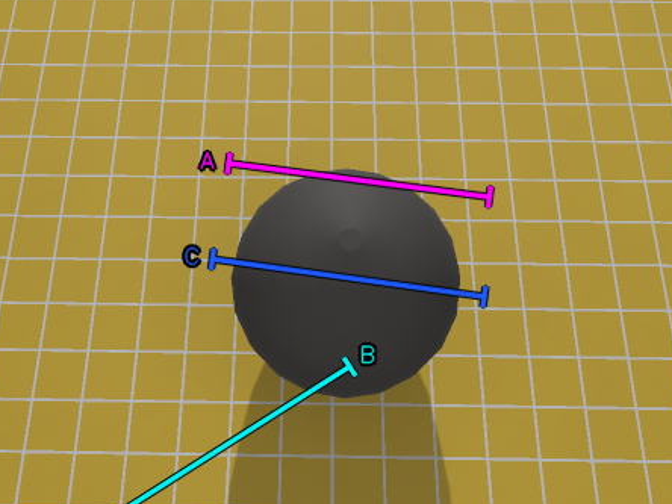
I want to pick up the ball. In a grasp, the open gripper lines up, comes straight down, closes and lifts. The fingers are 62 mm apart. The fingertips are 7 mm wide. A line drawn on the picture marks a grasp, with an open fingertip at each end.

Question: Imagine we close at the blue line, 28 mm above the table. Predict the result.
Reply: It's held firmly, and lifts cleanly.
